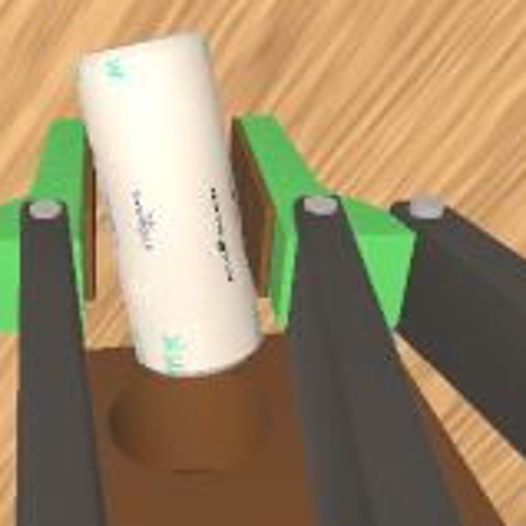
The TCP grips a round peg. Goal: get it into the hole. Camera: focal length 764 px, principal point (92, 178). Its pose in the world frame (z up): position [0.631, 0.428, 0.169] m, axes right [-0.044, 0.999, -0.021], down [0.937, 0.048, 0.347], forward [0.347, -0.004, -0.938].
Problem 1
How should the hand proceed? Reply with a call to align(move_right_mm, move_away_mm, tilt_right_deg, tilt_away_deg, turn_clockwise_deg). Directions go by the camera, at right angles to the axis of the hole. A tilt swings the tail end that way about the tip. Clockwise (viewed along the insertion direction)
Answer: align(-3.2, -9.1, 7, -9, 0)
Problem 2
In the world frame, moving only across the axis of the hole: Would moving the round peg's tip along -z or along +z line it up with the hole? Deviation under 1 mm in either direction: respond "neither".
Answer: +z
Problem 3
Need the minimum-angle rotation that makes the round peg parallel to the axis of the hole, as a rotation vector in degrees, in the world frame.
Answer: [-1, 9, -6]
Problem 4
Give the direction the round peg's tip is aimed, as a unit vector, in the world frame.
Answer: [0.95, 0.26, 0.16]
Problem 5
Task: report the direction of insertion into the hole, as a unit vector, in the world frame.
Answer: [0.99, 0.16, 0.00]
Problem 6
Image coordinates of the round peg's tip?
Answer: (200, 350)
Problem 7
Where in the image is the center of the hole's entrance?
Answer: (188, 416)
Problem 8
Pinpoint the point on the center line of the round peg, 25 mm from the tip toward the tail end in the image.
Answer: (174, 224)
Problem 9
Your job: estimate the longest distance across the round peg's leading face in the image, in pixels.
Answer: 108
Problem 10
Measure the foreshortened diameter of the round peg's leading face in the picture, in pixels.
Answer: 46
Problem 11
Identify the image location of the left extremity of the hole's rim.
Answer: (108, 419)
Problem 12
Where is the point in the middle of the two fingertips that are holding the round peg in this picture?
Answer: (162, 156)
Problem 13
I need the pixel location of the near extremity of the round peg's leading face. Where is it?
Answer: (202, 375)
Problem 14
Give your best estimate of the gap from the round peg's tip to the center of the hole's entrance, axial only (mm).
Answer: 7.6
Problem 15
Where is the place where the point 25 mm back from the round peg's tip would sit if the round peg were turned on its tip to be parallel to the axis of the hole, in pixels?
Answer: (191, 230)
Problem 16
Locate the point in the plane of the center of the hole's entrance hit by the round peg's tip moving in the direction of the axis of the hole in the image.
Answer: (203, 384)
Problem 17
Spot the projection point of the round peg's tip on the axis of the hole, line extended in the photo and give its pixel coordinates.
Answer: (185, 380)
